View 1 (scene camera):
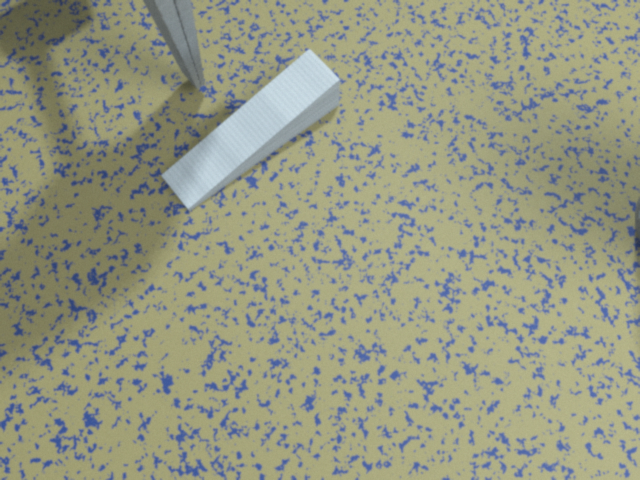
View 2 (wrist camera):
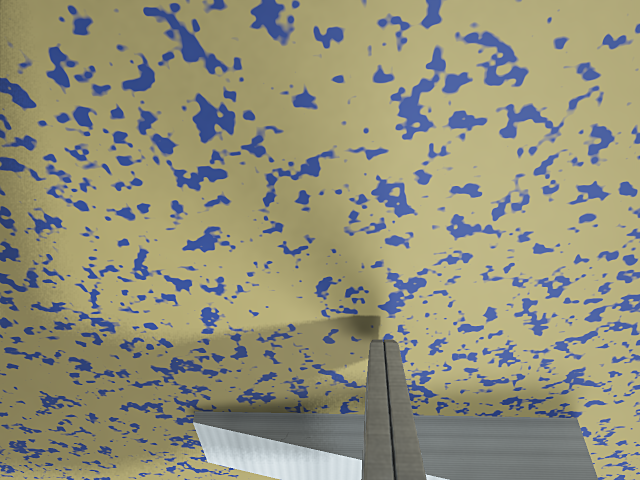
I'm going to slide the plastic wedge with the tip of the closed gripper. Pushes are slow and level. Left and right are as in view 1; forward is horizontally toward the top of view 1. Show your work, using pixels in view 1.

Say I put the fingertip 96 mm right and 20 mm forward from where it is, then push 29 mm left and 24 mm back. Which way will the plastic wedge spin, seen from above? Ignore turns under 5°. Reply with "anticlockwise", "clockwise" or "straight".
Center of mass: (270, 119)
Path: (368, 48) to (315, 84)
Looking along the push, its line passes 3 mm right of the center of mass.
That leaves almost no lever to turn it.
Answer: straight
